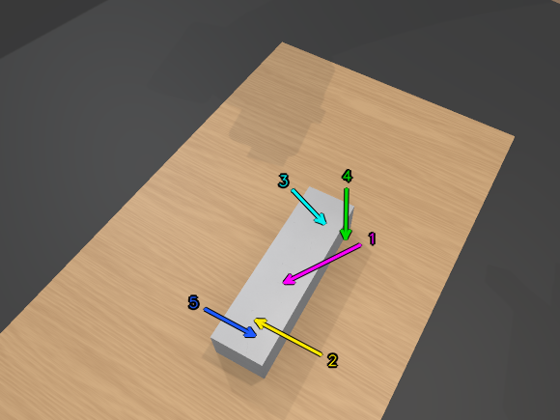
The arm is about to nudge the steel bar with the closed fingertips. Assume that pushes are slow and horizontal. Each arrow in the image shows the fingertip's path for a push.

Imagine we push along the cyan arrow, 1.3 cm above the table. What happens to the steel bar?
It slides, and turns clockwise by about 20° (seen from above).
